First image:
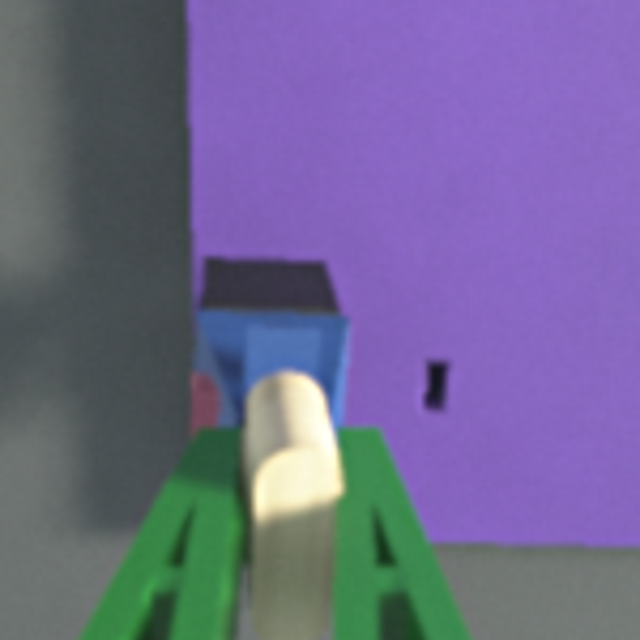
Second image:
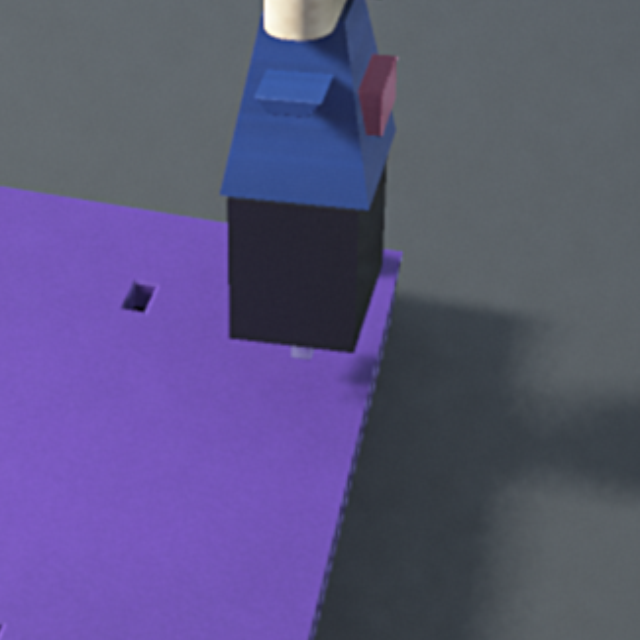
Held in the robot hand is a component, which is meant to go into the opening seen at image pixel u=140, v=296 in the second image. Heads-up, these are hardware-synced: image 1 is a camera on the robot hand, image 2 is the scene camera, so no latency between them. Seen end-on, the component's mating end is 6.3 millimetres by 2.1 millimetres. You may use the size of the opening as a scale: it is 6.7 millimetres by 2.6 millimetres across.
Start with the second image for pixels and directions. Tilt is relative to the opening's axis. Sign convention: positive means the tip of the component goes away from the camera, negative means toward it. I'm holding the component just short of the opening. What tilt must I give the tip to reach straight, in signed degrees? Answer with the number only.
-4
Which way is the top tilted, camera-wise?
Toward the camera.
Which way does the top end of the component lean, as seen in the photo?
Left
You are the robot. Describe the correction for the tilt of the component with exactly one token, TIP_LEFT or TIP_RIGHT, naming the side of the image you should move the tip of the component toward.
TIP_LEFT
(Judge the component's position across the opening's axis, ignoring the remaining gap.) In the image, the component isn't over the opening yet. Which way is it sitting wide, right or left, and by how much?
Right, 19.7 mm
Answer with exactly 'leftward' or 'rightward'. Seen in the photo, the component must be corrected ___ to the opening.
leftward
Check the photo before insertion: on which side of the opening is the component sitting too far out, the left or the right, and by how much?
The right, 19.7 mm
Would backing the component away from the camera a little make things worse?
No
